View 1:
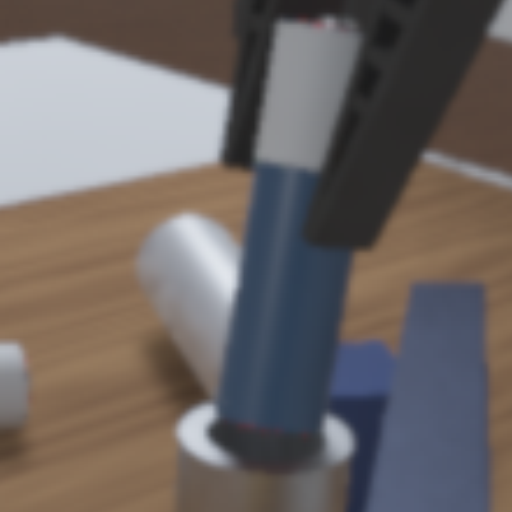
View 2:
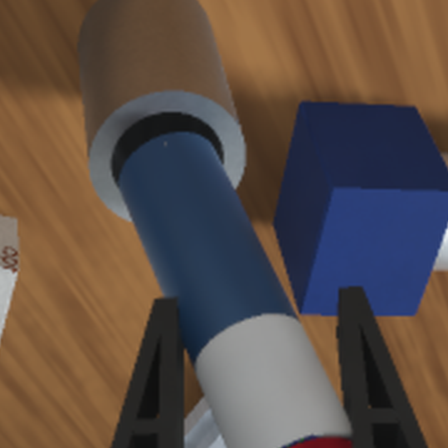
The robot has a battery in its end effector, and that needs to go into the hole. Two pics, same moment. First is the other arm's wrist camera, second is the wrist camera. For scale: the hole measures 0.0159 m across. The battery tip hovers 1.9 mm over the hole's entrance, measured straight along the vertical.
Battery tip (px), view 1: [268, 422]
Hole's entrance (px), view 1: [266, 435]
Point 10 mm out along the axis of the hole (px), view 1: [273, 363]
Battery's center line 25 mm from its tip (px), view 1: [301, 229]
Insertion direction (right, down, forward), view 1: [-0.13, 0.92, 0.38]
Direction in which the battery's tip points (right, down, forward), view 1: [-0.18, 0.98, 0.11]
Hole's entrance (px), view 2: [167, 163]
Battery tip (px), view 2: [167, 171]
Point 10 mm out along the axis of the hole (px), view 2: [175, 204]
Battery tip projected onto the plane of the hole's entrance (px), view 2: [165, 163]
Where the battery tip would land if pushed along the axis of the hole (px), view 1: [267, 436]

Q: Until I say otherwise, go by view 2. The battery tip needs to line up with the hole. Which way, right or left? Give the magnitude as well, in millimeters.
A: 0.3 mm right

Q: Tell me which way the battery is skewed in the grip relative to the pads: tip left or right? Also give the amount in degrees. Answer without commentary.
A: 19 deg left

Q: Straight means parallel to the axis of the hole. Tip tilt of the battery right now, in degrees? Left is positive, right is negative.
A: +10°

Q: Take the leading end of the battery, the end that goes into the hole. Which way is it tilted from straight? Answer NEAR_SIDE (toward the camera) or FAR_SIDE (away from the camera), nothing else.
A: NEAR_SIDE

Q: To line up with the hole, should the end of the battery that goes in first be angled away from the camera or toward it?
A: away
